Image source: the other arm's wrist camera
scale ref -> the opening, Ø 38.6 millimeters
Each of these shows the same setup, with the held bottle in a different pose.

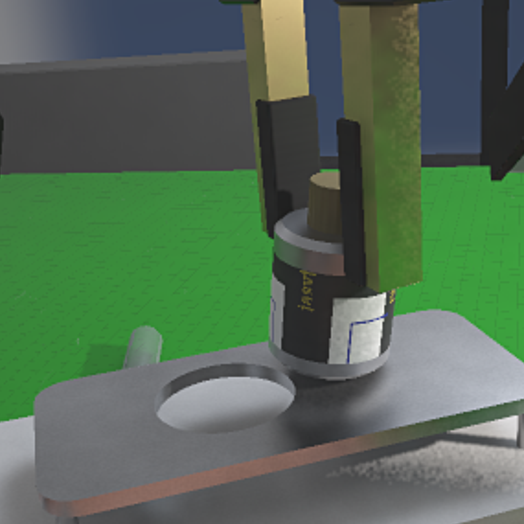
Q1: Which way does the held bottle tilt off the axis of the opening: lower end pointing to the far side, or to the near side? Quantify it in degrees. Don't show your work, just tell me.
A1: Far side, 2.3 degrees
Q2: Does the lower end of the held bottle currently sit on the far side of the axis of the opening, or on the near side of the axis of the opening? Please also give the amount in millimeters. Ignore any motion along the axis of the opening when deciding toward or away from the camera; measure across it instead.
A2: Far side, 13.0 mm
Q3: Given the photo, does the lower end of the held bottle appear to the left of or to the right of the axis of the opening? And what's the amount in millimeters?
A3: Right, 29.7 mm
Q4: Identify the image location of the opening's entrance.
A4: (224, 395)
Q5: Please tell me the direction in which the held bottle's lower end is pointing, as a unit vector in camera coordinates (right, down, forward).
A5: [-0.05, 0.91, 0.41]

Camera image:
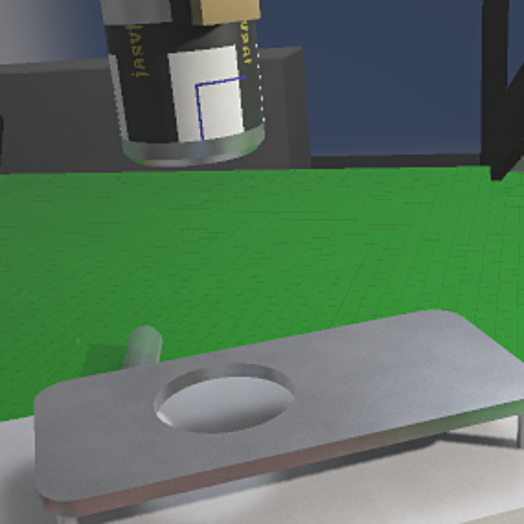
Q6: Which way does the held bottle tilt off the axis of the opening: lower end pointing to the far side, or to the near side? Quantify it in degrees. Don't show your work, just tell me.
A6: 0.0 degrees
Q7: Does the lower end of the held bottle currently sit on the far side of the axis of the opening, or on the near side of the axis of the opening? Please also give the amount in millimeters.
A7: 0.0 mm
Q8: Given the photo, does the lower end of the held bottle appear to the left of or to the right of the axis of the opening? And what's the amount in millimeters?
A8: 0.0 mm
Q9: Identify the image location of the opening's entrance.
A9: (224, 395)
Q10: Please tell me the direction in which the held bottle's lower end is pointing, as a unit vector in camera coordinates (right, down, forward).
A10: [0.09, 0.92, 0.38]

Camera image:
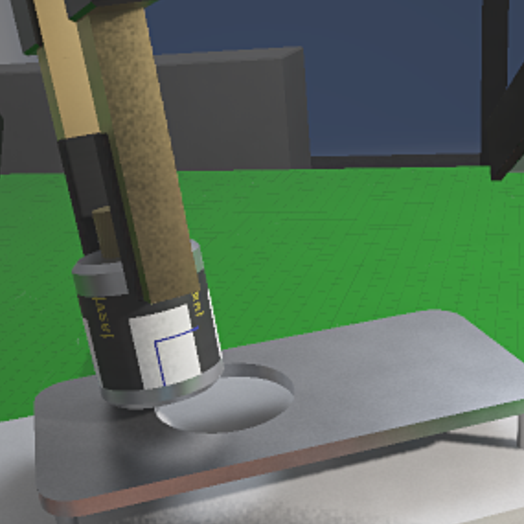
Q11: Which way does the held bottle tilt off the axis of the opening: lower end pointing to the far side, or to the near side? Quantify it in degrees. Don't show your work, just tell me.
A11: Near side, 9.0 degrees
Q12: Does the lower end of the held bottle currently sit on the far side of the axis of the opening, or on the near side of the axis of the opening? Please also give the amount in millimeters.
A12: Far side, 5.0 mm
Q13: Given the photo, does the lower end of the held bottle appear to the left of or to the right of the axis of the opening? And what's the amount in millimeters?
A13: Left, 15.9 mm
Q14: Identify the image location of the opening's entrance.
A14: (224, 395)
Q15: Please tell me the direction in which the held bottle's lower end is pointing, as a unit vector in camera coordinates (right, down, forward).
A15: [0.17, 0.96, 0.24]
